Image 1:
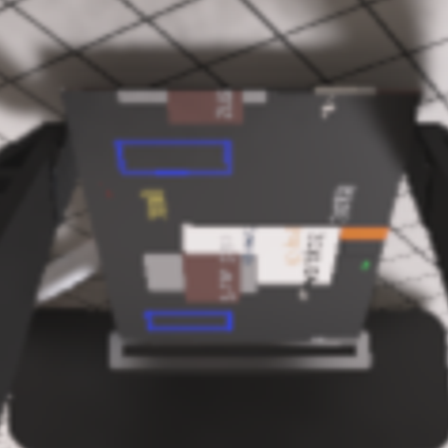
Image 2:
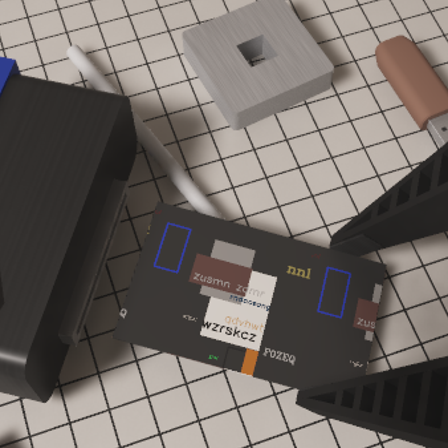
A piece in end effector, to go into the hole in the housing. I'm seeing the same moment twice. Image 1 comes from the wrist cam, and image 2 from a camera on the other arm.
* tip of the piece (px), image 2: [135, 267]
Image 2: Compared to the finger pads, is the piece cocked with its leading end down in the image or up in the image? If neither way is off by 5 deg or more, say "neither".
neither
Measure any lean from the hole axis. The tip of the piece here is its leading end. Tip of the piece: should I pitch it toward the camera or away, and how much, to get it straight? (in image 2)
Away, 5.8°
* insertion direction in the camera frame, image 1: [0.00, 0.50, 0.87]
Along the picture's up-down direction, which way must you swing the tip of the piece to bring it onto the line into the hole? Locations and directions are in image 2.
Downward
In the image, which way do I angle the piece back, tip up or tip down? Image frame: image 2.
Tip down
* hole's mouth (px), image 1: [239, 351]
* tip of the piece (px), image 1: [239, 339]
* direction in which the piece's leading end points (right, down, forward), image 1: [-0.01, 0.59, 0.81]
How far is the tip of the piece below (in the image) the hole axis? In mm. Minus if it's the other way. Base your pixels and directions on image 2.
-0.5
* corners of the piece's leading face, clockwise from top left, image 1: [126, 336], [352, 337], [352, 340], [125, 340]
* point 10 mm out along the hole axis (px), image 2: [129, 267]
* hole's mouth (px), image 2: [102, 261]
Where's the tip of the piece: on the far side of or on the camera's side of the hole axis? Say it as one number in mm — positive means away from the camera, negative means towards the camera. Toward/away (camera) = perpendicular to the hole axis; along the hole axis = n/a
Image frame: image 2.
-1.0
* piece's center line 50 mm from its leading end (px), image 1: [240, 220]
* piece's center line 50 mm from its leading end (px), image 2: [274, 305]
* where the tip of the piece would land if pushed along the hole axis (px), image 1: [239, 355]
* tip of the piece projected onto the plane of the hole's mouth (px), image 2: [102, 259]
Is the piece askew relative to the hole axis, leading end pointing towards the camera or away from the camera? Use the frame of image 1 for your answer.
towards
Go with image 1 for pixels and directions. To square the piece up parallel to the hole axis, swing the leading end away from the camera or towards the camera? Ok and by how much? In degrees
away, 6.5 deg
